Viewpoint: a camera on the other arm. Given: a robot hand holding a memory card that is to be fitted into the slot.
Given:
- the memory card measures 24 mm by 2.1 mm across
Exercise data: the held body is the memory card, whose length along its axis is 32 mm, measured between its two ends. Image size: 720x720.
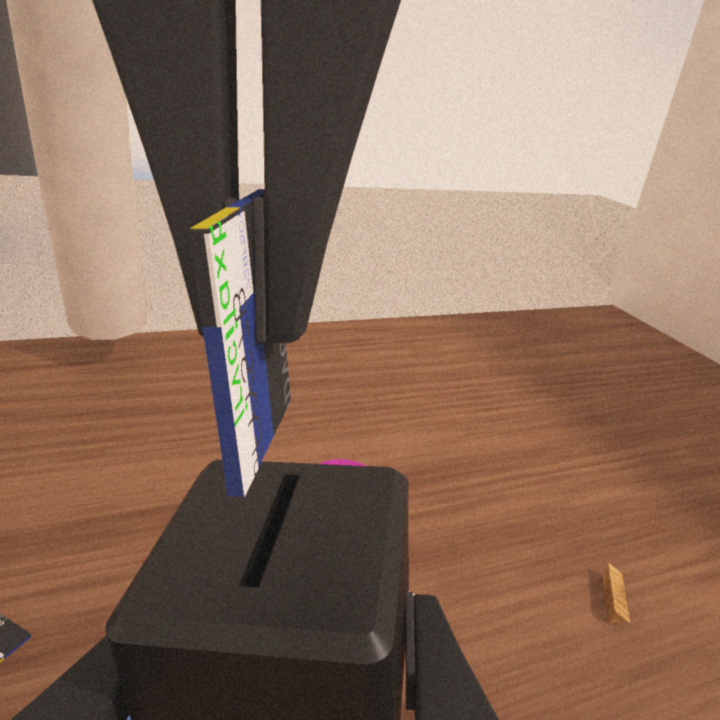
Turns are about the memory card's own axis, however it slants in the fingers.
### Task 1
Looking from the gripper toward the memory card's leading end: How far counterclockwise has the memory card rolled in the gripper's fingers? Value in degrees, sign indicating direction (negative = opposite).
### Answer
-1
